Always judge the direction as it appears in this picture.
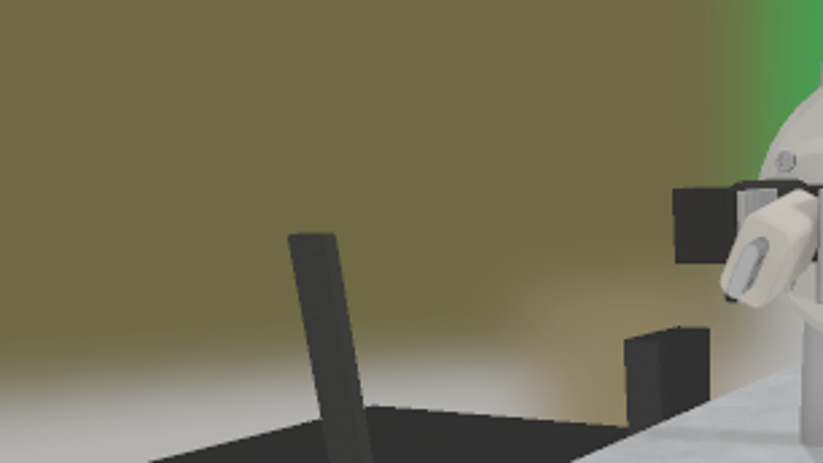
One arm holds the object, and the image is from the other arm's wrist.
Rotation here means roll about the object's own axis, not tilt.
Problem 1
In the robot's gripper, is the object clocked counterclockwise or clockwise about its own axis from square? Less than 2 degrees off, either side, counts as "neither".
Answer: clockwise
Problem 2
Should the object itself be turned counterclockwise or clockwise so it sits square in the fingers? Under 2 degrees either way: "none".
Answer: counterclockwise
